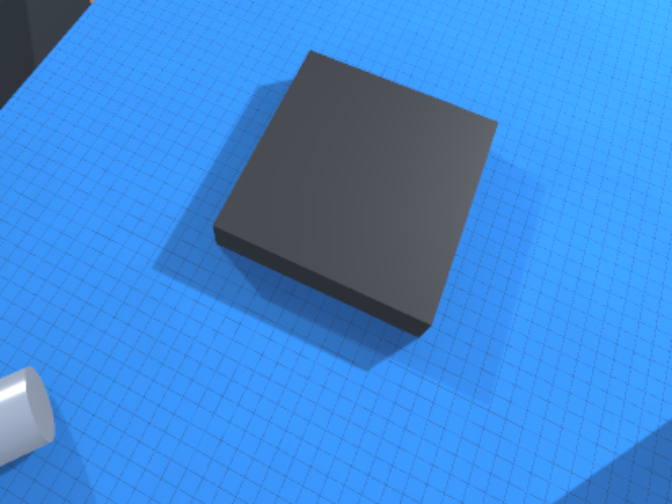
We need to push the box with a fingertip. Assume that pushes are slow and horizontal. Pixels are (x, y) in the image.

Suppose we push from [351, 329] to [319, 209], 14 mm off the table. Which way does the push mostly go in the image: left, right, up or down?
up

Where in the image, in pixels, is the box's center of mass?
[360, 181]

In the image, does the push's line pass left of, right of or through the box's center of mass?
Left of it

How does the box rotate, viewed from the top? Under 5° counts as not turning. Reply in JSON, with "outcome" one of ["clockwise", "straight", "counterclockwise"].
{"outcome": "clockwise"}
